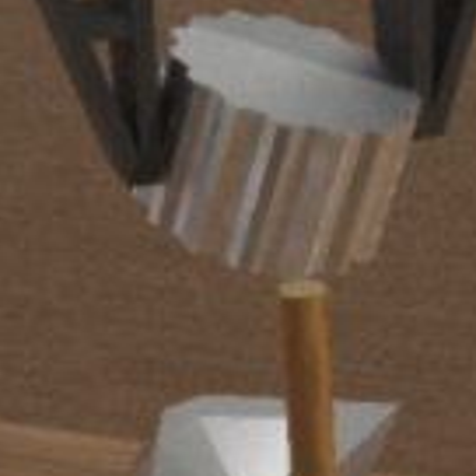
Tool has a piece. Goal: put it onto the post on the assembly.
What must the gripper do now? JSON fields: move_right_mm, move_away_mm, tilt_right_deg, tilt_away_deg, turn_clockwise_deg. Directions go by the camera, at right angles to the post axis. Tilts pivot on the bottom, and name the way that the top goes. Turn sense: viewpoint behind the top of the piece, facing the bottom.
{"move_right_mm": 4.3, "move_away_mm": 0.3, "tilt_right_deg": -18, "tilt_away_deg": 10, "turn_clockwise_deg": 0}
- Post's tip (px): (302, 288)
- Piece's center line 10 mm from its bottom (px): (280, 123)
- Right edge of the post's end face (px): (326, 286)
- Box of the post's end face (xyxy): [278, 279, 326, 297]
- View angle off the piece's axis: 62°
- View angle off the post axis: 68°
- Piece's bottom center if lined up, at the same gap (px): (297, 204)
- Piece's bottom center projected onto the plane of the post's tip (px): (261, 292)
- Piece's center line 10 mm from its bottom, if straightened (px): (249, 114)
